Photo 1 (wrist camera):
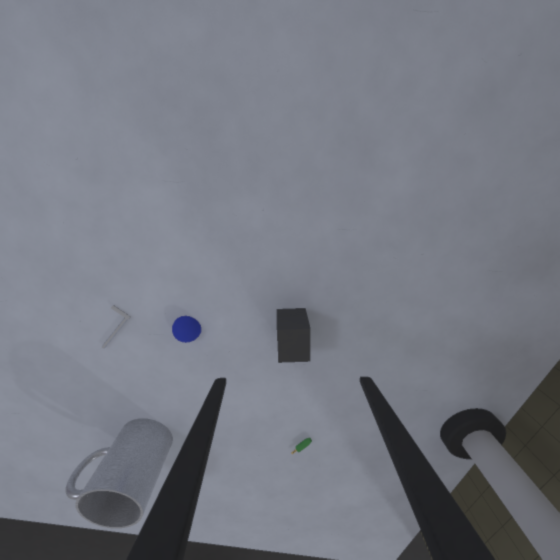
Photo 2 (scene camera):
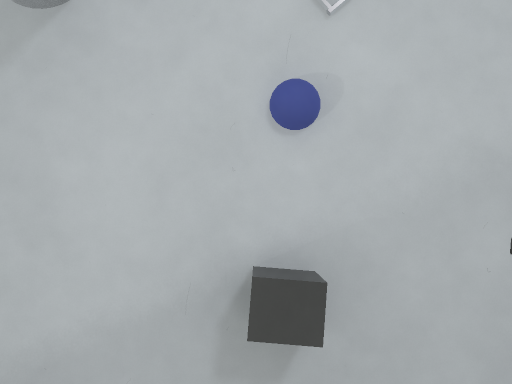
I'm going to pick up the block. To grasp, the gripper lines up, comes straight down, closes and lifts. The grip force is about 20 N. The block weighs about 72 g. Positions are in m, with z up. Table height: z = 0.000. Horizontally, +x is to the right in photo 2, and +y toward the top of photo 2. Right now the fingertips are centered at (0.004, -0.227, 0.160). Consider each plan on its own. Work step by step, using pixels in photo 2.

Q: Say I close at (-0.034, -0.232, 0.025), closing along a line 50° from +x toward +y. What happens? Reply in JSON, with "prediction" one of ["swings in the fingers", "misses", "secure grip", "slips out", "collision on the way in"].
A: Open fingertips: (274, 357) and (355, 257)
Their height above the table: 0.025 m
Way in: clear.
The fingers overlap it by 0.024 m from their tips.
They meet a corner or a slope.
That's too steep for friction to hold.
Answer: {"prediction": "slips out"}

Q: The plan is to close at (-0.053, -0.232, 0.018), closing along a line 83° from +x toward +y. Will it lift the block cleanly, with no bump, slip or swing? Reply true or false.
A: Open fingertips: (277, 367) and (290, 242)
Their height above the table: 0.018 m
Way in: clear.
The fingers overlap it by 0.031 m from their tips.
Width at the pads: 0.036 m
Once gripped, the pads press on it head-on.
Weight: about 72 g
Center of mass: (284, 302), 0.002 m horizontally from the middle of where it's gripped
The pads can hold that.
Answer: true

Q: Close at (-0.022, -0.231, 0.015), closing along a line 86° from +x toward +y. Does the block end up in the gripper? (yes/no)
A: Open fingertips: (326, 365) and (333, 240)
Their height above the table: 0.015 m
Way in: clear.
Between the pads: nothing. They close 0.007 m to the side of it.
Answer: no

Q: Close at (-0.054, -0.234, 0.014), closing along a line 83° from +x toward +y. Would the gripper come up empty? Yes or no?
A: Open fingertips: (276, 369) and (289, 245)
Their height above the table: 0.014 m
Way in: clear.
The fingers overlap it by 0.035 m from their tips.
Width at the pads: 0.036 m
Once gripped, the pads press on it head-on.
Weight: about 72 g
Center of mass: (284, 302), 0.001 m horizontally from the middle of where it's gripped
The pads can hold that.
Answer: No

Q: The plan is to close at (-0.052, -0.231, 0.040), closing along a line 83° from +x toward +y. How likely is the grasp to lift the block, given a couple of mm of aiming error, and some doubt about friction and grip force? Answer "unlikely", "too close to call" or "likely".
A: Open fingertips: (280, 379) and (295, 242)
Their height above the table: 0.040 m
Way in: clear.
The fingers overlap it by 0.010 m from their tips.
Width at the pads: 0.036 m
Once gripped, the pads press on it head-on.
Weight: about 72 g
Center of mass: (284, 302), 0.001 m horizontally from the middle of where it's gripped
The pads can hold that.
Answer: likely

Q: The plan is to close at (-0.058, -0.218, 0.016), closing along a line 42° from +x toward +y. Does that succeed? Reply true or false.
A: Open fingertips: (231, 325) and (322, 241)
Their height above the table: 0.016 m
Way in: clear.
The fingers overlap it by 0.033 m from their tips.
They meet a corner or a slope.
That's too steep for friction to hold.
Answer: false
